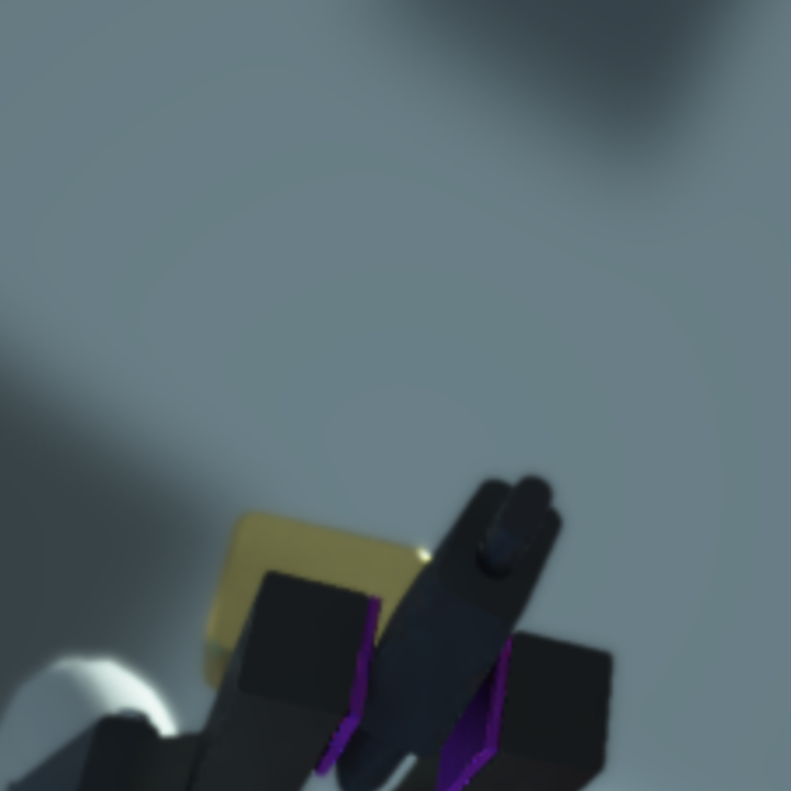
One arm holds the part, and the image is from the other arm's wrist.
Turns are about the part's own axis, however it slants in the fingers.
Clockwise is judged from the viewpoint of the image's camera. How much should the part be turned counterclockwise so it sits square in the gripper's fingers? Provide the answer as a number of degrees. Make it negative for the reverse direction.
+16
